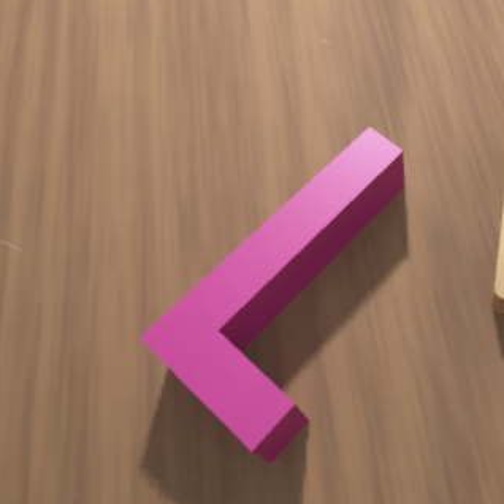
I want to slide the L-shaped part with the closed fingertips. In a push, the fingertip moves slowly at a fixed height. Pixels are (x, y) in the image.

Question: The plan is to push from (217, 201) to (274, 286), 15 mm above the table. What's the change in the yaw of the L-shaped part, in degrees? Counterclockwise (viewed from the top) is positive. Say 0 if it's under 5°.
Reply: 0
